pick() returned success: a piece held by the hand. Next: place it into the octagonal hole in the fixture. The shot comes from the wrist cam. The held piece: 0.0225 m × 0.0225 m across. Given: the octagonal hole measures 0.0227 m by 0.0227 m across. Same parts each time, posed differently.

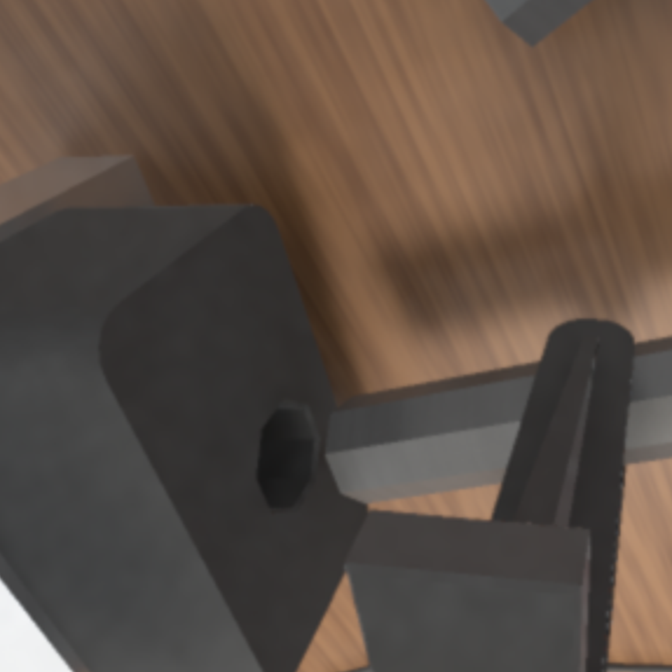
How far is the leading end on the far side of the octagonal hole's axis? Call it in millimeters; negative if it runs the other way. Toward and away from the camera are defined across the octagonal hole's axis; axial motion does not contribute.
+3

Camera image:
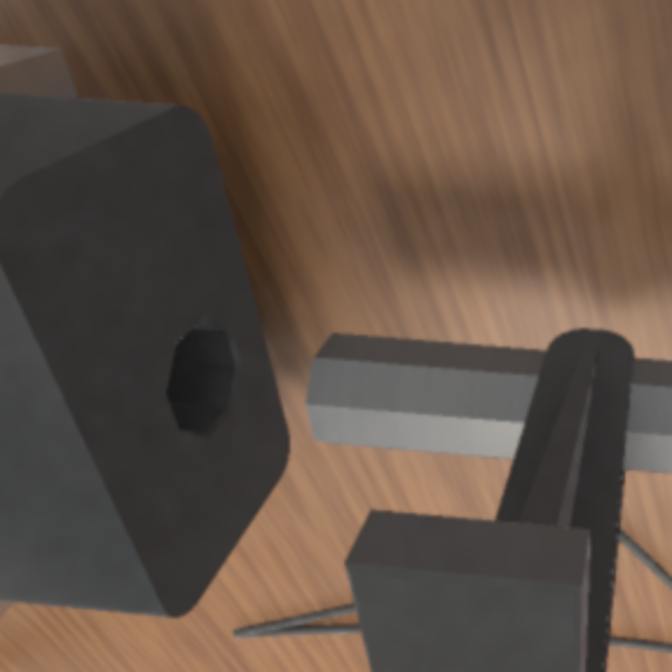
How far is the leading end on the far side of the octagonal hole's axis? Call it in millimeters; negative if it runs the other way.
0

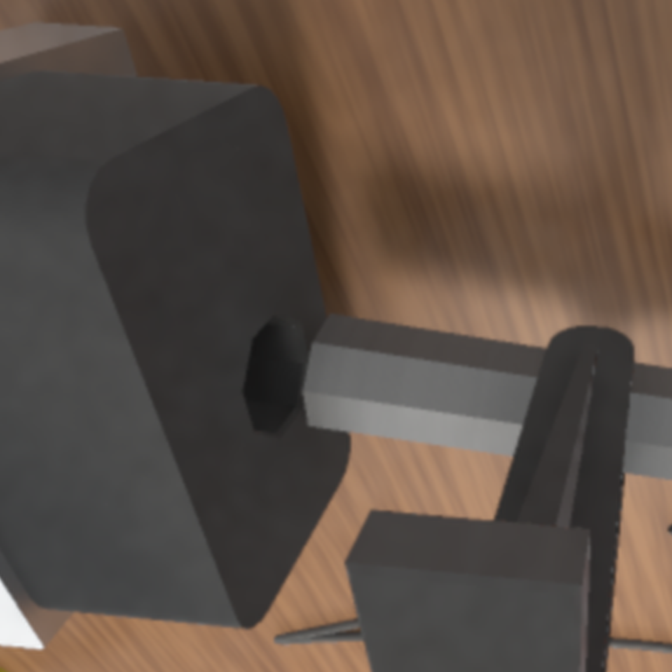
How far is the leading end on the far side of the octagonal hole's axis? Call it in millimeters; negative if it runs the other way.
+2

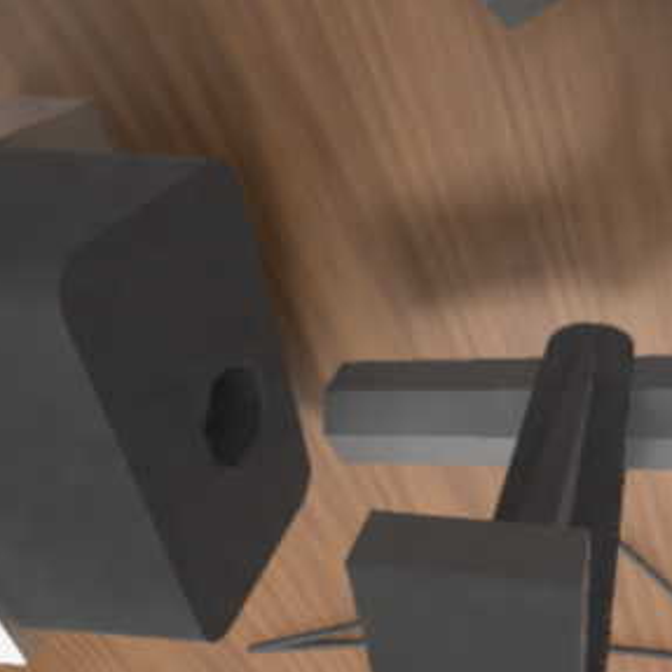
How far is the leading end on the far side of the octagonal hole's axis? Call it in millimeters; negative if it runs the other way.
+4

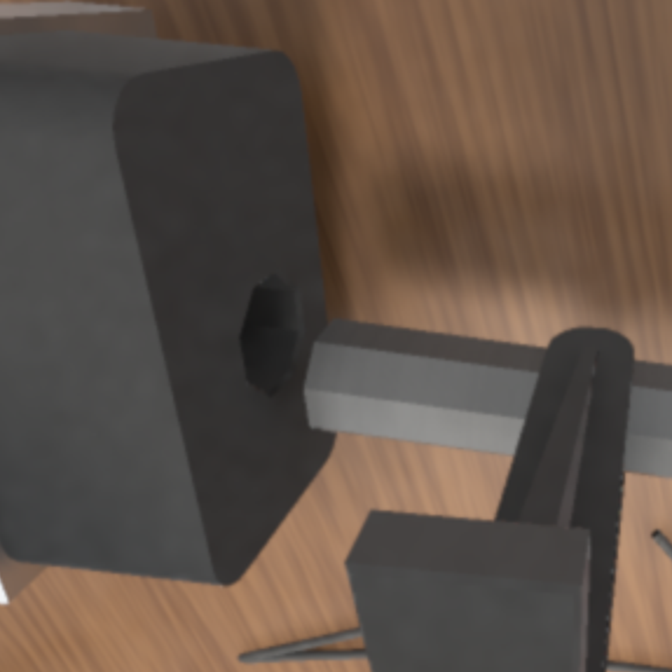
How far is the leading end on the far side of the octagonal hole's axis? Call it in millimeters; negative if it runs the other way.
+4

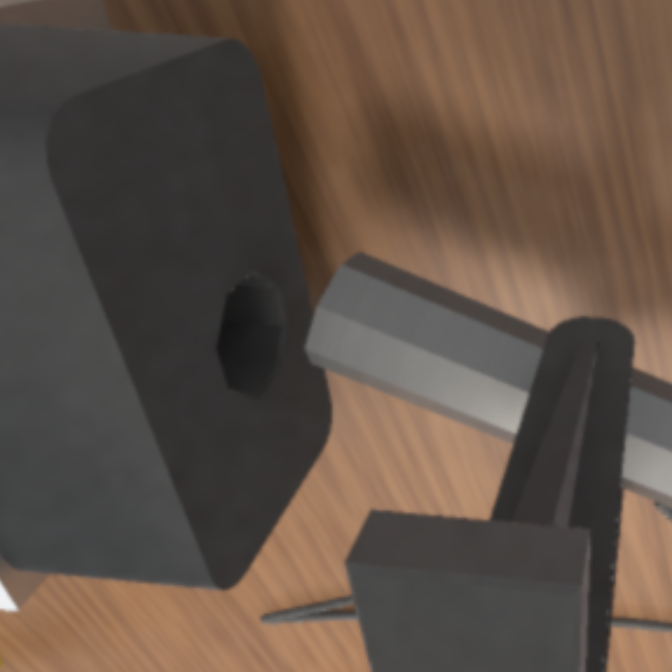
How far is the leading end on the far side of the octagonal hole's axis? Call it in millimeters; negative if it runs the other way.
0

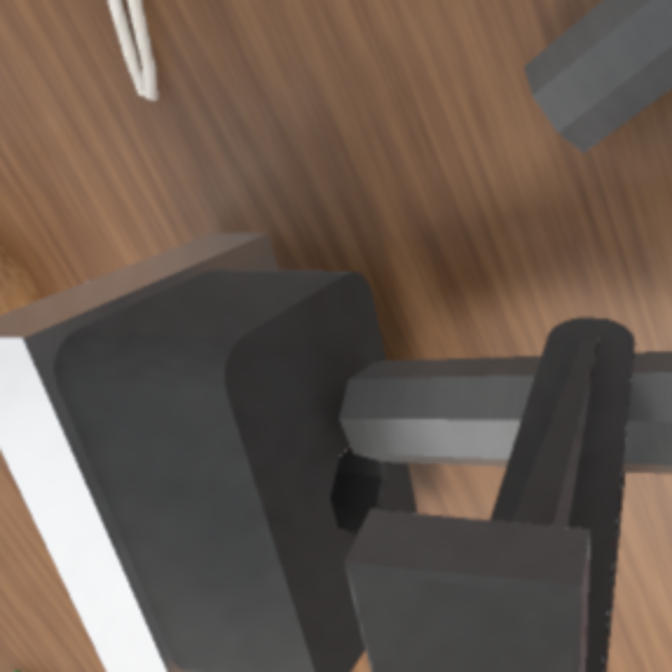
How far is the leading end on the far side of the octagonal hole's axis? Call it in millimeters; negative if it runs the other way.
-13

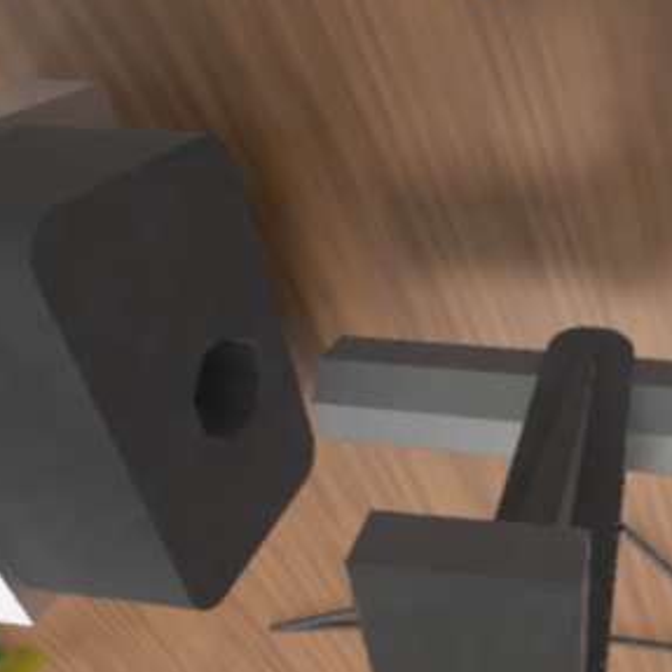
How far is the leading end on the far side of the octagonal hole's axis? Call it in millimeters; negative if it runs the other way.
-2
